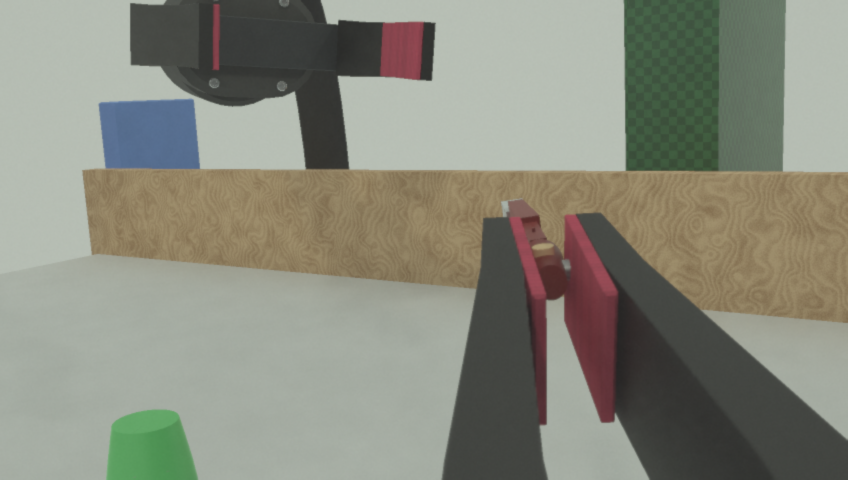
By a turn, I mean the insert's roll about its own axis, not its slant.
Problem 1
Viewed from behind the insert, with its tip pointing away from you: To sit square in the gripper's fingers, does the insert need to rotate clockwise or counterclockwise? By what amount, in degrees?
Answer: 6 deg clockwise
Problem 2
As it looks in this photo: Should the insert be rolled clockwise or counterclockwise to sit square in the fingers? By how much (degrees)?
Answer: 6 deg clockwise
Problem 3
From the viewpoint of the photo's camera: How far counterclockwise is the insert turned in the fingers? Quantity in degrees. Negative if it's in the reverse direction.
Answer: 6
